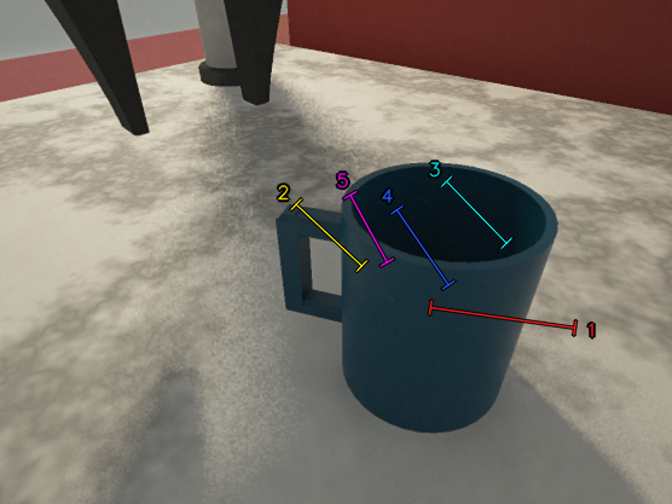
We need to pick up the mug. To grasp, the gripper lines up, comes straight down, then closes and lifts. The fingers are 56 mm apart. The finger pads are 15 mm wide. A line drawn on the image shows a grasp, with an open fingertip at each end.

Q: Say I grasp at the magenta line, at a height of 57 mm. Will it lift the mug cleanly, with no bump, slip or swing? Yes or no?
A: Yes
